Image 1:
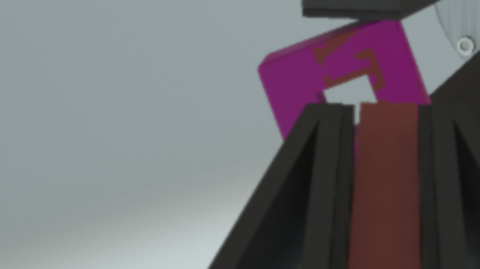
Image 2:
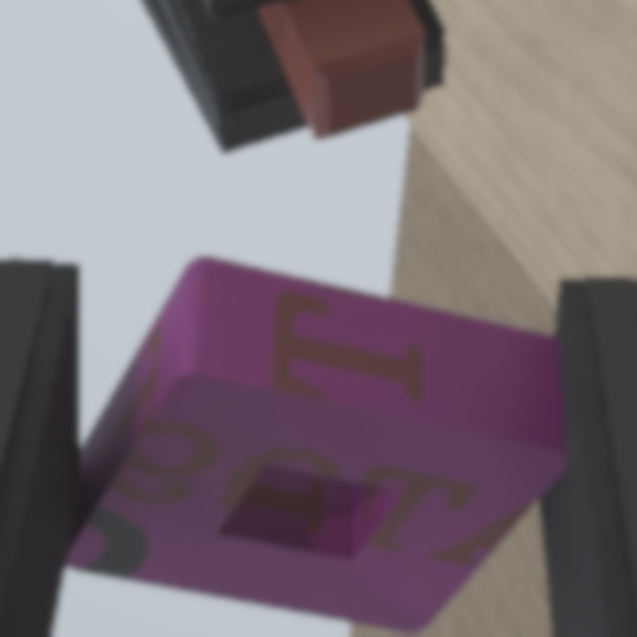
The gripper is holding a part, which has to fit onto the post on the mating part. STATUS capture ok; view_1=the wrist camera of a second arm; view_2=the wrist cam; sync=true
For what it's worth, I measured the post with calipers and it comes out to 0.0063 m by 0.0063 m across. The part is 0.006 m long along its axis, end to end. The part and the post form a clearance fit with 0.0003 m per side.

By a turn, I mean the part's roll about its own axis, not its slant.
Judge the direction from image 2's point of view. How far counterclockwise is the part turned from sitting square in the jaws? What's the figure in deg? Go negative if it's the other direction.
-19.0
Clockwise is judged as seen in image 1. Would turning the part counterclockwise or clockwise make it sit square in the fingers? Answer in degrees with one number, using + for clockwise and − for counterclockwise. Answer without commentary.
19.0
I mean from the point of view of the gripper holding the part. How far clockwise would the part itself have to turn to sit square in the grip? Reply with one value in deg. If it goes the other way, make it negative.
-19.0
